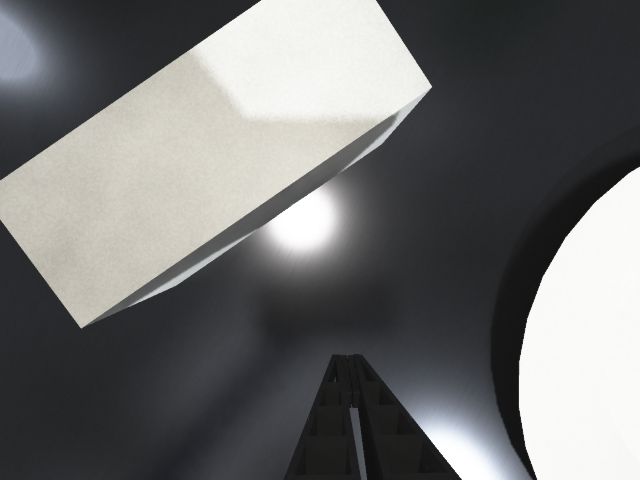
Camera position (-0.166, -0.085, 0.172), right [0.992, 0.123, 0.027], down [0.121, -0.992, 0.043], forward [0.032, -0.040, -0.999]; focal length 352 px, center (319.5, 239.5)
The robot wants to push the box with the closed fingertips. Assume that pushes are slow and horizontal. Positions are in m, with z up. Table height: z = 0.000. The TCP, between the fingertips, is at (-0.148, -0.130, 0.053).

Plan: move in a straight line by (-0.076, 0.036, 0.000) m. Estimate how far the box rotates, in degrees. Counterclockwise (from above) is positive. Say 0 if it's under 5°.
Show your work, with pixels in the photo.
The push goes from (346, 361) to (133, 231).
In the photo, it goes mostly left.
The center of mass is at (235, 162). Projected to the push's height, it's at (224, 153).
The push's line passes below the center of mass.
Pushing left, below the center of mass, turns it clockwise.
Answer: -19

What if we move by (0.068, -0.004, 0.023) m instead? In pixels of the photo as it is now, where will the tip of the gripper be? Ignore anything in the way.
(588, 432)

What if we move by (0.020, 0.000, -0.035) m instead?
(383, 336)
